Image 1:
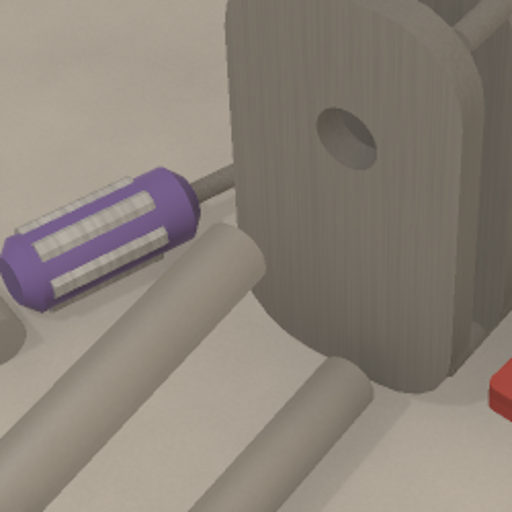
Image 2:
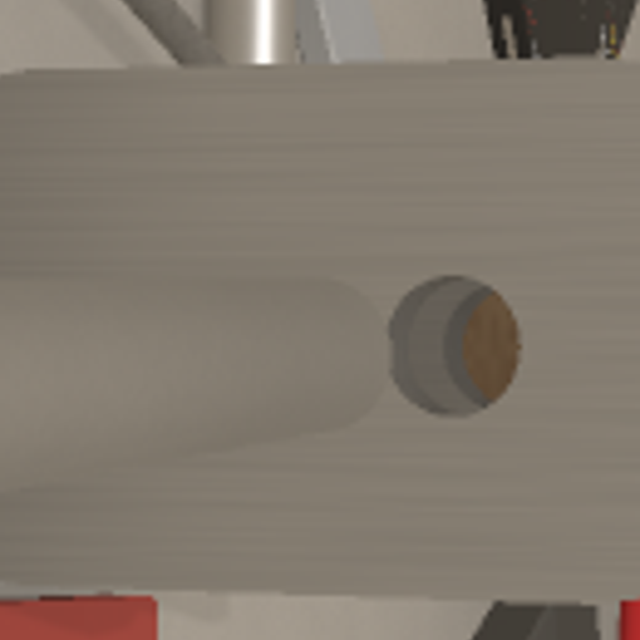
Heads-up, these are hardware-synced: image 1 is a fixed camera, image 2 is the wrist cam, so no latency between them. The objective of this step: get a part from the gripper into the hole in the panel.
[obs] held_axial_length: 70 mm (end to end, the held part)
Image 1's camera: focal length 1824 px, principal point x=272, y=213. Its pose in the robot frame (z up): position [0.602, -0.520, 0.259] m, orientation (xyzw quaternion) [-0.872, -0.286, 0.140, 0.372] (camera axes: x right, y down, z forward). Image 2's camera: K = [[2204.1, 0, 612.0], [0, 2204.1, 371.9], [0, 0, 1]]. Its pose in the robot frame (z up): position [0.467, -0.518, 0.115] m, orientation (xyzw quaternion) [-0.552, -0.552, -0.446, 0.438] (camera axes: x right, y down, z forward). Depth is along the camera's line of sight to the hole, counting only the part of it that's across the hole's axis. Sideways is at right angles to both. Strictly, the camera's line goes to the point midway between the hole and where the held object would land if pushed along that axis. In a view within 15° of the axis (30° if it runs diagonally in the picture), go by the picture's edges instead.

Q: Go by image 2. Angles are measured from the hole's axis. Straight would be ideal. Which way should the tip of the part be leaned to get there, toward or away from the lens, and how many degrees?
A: Away from the lens, 2°
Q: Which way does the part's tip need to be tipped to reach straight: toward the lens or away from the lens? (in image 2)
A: Away from the lens, by 2°.
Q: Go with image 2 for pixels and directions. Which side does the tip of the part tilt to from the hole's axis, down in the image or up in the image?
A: up
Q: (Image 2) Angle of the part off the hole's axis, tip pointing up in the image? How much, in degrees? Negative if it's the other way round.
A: 2
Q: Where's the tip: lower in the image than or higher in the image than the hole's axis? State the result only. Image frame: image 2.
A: lower
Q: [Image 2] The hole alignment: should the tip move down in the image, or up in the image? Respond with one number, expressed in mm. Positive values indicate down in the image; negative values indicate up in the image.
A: -0.8
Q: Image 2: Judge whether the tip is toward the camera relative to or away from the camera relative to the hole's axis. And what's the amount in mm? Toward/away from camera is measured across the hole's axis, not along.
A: away, 0.9 mm
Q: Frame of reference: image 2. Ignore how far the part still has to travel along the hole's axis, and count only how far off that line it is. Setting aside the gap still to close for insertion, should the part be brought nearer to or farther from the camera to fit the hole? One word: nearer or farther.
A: nearer
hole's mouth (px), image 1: x=346, y=139
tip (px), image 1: x=236, y=251
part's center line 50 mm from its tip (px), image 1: x=31, y=464
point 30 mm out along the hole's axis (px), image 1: x=236, y=241
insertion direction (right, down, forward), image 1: [0.60, -0.56, 0.57]
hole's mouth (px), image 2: x=452, y=346
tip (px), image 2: x=318, y=355
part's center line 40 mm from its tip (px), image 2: x=54, y=379
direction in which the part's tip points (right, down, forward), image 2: [0.25, -0.04, 0.97]
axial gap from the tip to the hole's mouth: 31.3 mm
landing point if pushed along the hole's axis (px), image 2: x=442, y=355
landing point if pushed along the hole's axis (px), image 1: x=350, y=145
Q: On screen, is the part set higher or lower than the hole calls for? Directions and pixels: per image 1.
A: lower
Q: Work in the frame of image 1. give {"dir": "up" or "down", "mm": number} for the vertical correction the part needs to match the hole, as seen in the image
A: {"dir": "up", "mm": 1.2}
